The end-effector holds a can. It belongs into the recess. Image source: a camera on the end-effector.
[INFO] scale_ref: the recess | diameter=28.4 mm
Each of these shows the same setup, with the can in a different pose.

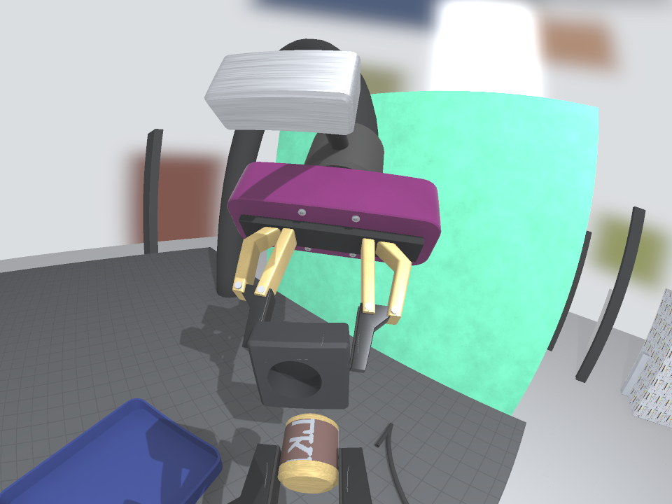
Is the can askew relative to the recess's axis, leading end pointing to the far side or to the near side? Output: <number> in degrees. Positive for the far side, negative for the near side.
-1

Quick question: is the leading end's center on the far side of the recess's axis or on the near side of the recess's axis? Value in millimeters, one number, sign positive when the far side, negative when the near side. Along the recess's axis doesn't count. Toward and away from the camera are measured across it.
-3.2

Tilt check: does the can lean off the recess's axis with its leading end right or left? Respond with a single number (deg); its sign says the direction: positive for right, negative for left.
0

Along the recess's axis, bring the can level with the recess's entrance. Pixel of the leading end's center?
(316, 379)

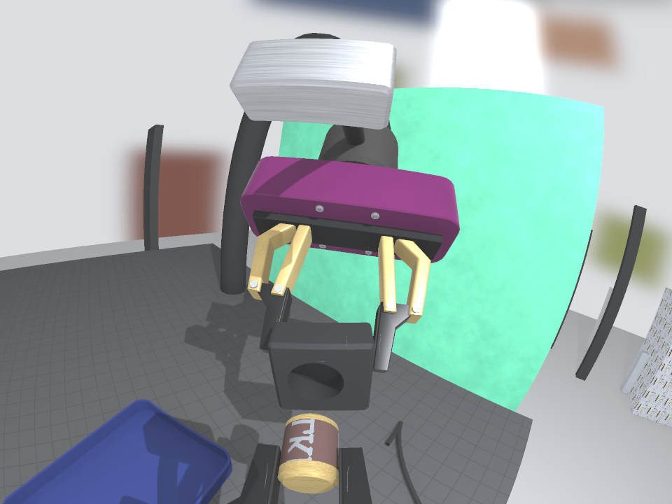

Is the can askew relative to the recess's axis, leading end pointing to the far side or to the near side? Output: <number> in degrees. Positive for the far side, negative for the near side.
0

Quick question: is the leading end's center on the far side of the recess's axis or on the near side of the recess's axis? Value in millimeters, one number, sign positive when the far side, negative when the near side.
0.0

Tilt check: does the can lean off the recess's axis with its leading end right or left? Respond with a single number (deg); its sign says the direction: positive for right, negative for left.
0

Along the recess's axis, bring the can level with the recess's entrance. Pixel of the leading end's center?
(315, 383)

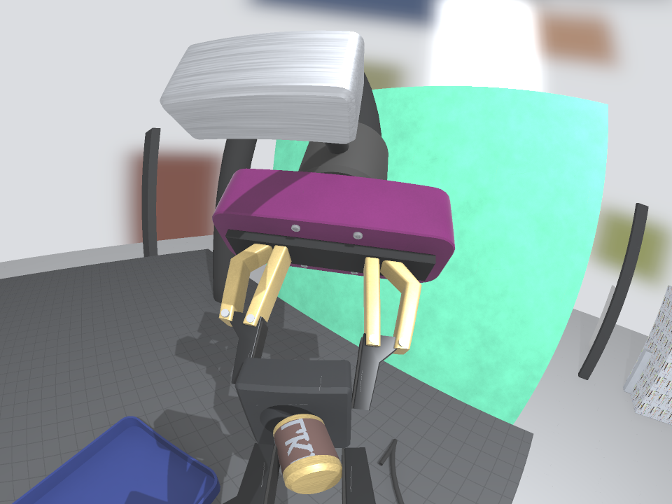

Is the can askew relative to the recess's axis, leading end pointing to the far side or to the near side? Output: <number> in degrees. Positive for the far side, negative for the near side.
8

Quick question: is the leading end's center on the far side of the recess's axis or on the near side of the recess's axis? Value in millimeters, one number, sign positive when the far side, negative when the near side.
-5.9

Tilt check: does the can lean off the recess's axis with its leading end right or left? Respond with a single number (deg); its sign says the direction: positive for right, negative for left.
-17

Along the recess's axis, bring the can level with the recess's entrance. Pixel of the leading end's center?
(299, 417)

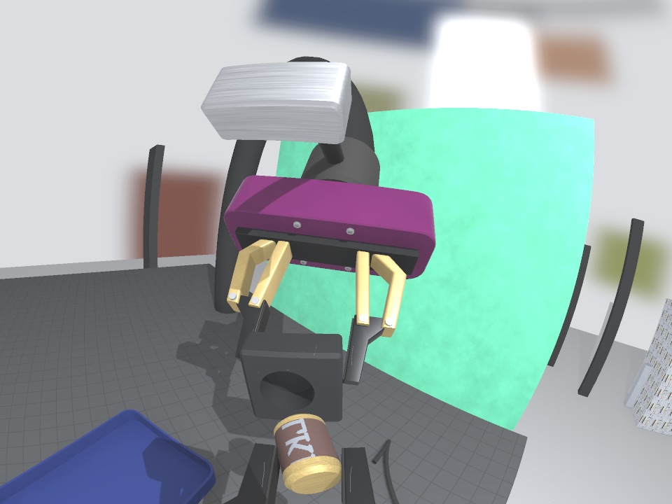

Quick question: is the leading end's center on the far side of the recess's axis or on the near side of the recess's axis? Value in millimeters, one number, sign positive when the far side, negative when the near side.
-3.8

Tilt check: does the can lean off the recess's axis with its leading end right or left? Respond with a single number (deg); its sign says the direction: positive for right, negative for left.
-18

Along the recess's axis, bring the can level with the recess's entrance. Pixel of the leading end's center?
(303, 390)

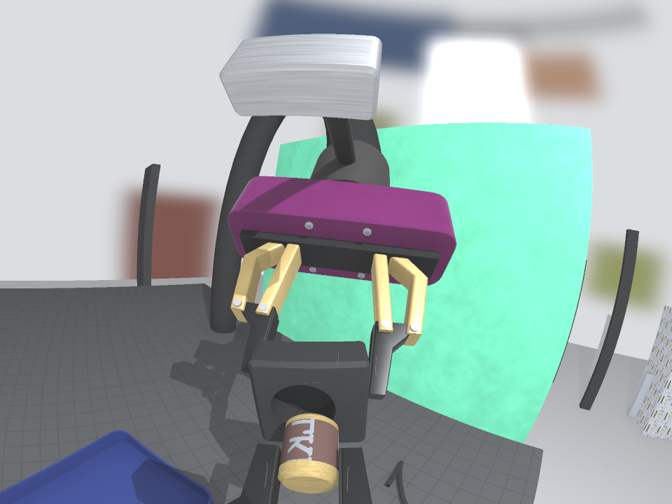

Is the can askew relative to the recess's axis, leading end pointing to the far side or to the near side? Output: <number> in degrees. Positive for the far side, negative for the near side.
-10

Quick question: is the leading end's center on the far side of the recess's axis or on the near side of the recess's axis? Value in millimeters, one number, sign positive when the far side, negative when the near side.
5.2

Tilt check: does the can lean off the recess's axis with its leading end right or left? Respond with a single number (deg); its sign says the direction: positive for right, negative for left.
0

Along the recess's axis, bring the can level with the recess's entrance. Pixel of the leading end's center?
(312, 418)

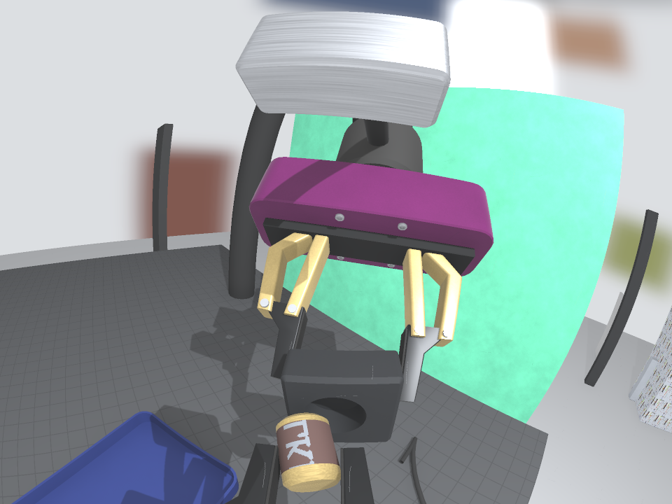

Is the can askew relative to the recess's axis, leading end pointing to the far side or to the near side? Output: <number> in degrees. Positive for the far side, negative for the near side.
-7

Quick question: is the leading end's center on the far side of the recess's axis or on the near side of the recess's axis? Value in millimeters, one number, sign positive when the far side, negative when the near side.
-1.3

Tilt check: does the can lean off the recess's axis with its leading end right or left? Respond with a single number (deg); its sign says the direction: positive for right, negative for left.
-15

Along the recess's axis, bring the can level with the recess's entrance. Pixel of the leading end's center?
(303, 412)

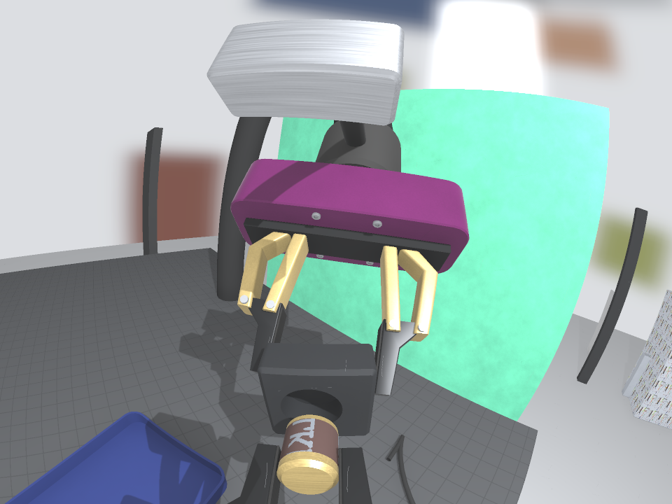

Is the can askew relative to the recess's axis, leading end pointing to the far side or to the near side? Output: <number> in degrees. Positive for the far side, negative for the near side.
13

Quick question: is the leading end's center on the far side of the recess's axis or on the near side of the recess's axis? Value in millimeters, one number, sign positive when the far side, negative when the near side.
3.6

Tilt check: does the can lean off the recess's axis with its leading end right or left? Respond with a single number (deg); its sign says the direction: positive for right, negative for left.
1

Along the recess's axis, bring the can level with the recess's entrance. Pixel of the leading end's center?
(313, 414)
